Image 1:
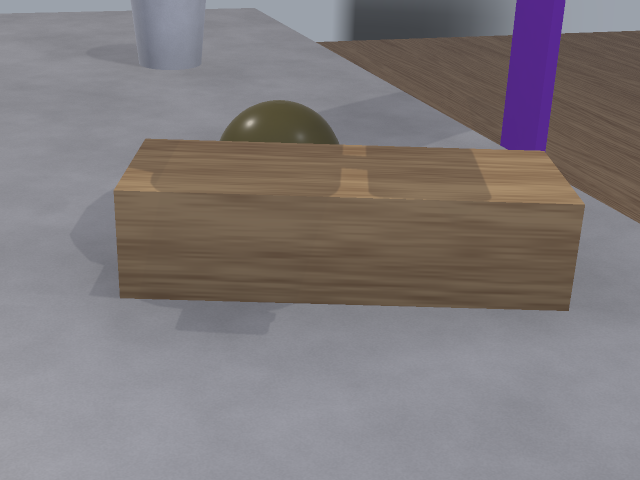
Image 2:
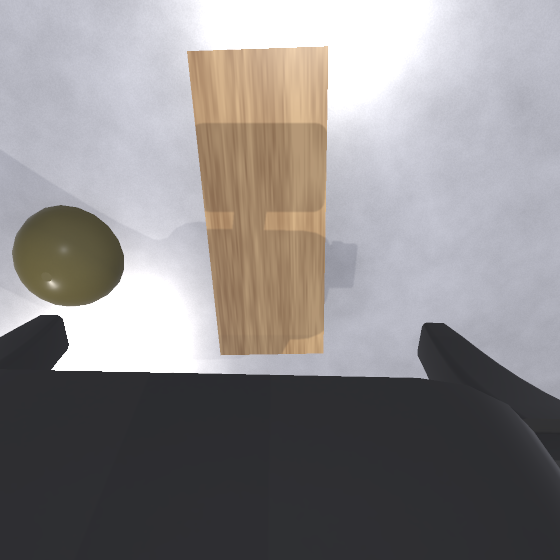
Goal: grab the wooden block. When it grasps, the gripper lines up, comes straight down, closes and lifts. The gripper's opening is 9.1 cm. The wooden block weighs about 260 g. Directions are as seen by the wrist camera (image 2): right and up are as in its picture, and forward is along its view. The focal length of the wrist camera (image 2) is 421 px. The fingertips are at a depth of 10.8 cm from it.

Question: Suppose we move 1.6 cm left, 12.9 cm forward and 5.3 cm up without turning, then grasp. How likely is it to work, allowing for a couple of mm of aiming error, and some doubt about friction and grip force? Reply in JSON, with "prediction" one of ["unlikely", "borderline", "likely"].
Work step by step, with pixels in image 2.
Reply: Open fingertips: (153, 210) and (314, 213)
Their height above the table: 2.6 cm
Way in: a finger hits the wooden block at (317, 215).
Answer: {"prediction": "unlikely"}
